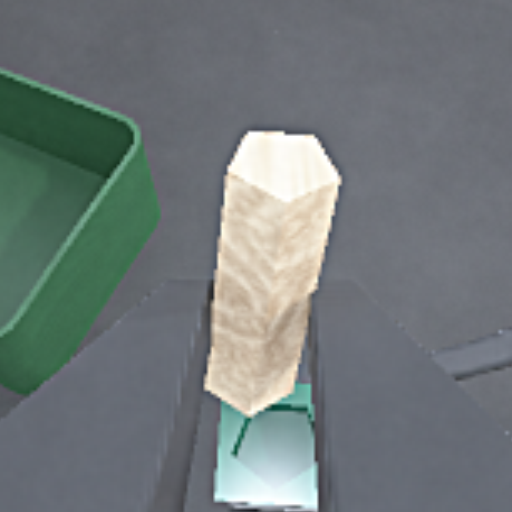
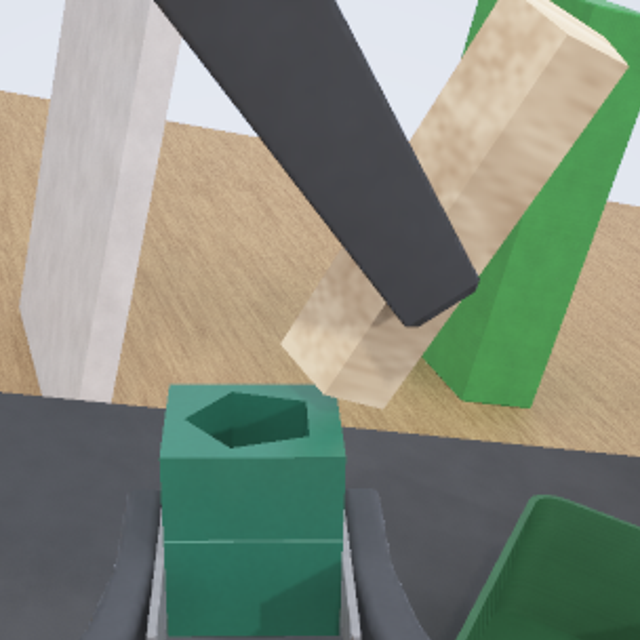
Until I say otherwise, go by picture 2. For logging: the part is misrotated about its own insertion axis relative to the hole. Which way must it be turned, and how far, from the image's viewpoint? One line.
clockwise 4 degrees

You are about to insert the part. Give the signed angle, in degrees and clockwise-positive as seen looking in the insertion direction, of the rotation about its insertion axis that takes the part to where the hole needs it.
+4°

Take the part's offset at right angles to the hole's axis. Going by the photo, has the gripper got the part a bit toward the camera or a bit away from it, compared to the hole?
A bit away from the camera, 5.7 mm.

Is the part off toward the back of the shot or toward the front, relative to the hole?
Toward the back

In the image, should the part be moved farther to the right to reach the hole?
No

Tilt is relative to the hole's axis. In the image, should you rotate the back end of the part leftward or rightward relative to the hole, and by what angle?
Leftward, 29°

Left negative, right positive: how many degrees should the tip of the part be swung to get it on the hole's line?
29°

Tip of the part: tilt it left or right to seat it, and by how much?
Right by 29°

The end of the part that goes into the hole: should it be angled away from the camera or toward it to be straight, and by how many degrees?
Toward the camera, 6°

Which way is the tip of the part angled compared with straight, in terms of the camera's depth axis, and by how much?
Away from the camera, 6°
